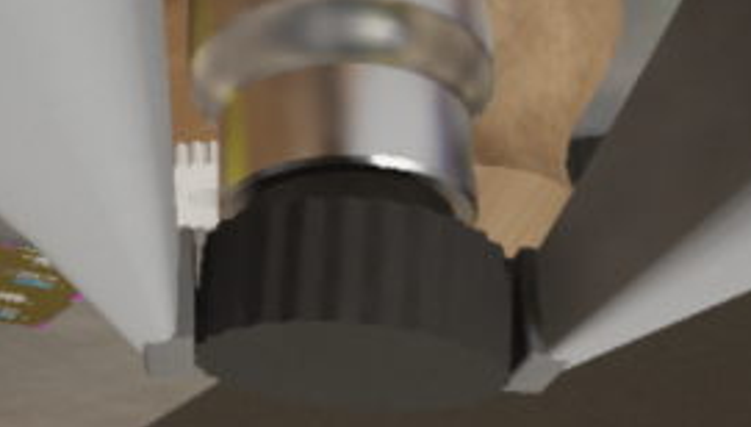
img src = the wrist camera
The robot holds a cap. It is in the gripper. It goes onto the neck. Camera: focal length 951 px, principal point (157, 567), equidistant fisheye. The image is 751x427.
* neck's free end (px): (348, 220)
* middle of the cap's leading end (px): (356, 264)
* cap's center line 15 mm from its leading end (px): (350, 366)
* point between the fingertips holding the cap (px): (348, 329)
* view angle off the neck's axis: 65 degrees
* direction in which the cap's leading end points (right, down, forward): [0.11, -0.99, 0.05]
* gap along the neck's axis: 9 mm
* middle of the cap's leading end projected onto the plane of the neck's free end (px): (354, 209)
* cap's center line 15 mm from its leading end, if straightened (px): (359, 366)
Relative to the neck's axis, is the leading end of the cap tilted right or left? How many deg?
right, 4 degrees
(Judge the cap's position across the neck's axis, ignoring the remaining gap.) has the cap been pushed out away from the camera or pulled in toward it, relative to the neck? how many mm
pulled in toward the camera, 4 mm
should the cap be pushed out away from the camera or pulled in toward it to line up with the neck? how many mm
pushed out away from the camera, 4 mm
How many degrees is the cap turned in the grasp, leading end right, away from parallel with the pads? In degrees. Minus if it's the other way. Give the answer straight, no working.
4
